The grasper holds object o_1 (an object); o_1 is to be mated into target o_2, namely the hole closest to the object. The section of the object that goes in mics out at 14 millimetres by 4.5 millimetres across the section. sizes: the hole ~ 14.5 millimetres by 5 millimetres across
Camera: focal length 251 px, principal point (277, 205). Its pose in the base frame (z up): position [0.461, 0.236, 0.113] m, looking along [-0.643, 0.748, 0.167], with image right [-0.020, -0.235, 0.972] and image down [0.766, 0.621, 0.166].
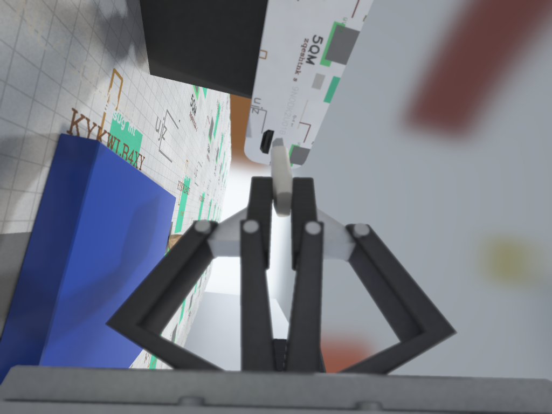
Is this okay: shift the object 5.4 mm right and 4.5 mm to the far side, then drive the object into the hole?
No. That move goes the wrong way. Tilt the object's rear end 5.9° left, pivoting on its leading end. Twist it 12.9° clockwise, as seen from its rear end. Shift the object 5.4 mm left and 4.5 mm to the far side. Then push it straight in.

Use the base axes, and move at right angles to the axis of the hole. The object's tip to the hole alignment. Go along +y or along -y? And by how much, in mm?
+y, 5.4 mm

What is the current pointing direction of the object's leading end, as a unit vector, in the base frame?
[-0.99, 0.00, -0.10]

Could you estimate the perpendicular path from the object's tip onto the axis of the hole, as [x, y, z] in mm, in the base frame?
[0.0, 5.4, -4.5]

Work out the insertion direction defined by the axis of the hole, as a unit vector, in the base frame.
[-1.00, 0.00, 0.00]

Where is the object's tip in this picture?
(277, 150)

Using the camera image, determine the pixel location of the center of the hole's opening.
(266, 141)

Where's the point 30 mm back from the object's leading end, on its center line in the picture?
(283, 200)

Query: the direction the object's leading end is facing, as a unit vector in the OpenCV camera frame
[-0.08, -0.78, 0.62]

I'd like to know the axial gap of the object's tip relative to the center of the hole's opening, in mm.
12.1 mm

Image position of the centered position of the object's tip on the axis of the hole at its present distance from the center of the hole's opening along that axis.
(265, 157)

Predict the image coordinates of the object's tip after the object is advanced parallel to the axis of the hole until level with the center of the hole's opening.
(277, 135)

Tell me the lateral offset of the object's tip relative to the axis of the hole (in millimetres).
7.0 mm
